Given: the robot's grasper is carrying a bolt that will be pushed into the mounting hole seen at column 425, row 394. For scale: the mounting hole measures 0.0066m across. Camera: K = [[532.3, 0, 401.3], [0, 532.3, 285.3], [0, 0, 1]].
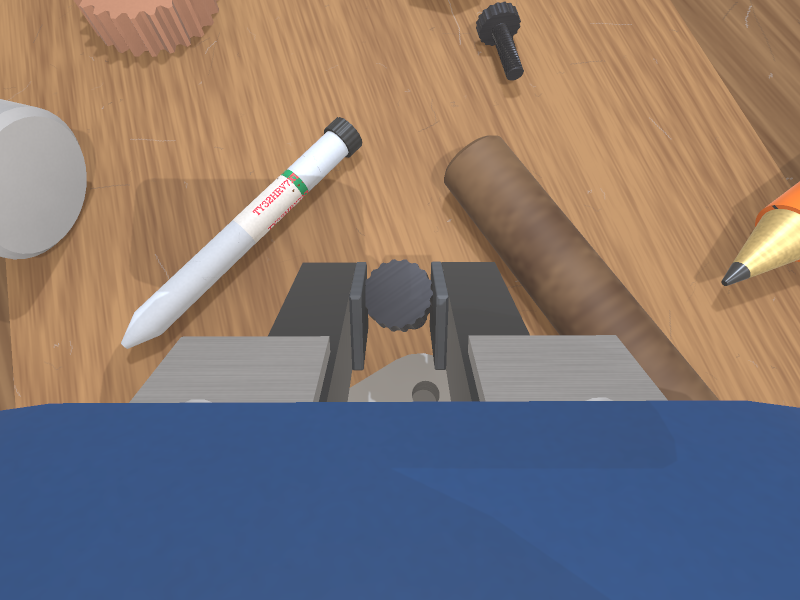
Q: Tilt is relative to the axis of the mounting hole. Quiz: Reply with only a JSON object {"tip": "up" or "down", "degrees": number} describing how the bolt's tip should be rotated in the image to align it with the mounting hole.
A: {"tip": "down", "degrees": 4}

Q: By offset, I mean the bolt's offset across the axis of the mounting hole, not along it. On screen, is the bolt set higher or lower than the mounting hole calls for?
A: higher

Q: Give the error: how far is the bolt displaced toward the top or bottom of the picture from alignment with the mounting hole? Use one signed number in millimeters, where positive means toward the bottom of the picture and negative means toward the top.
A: -18.1 mm

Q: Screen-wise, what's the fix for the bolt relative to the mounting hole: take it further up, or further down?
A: Take it further down on the screen.

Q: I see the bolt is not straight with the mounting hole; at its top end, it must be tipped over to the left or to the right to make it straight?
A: It must be tipped to the right.

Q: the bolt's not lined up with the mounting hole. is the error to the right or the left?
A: to the left

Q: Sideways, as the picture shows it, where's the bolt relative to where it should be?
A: Too far left

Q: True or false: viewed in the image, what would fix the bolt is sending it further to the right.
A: True
